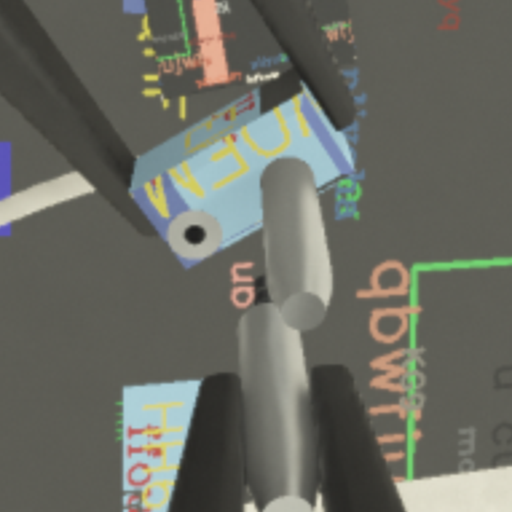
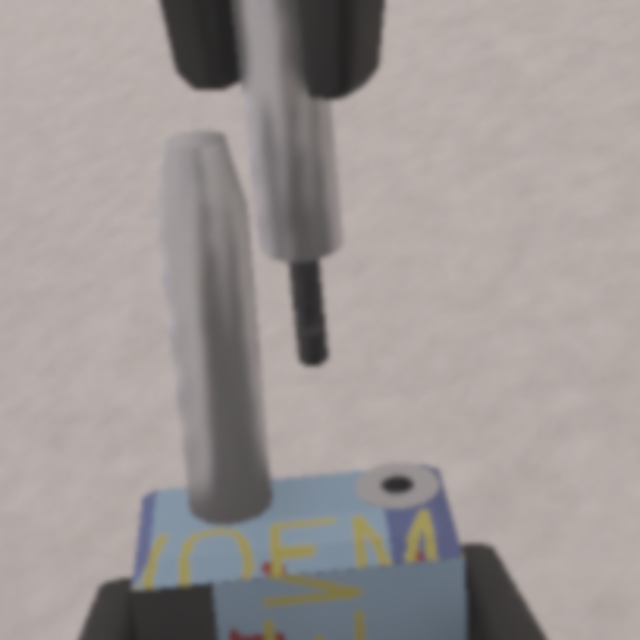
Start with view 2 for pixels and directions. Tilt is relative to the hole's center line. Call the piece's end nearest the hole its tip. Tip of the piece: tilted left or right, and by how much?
Right by 2°
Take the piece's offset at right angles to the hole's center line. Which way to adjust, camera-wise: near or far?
Near.
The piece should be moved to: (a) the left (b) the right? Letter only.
b
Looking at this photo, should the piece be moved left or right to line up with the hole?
It should be moved right.
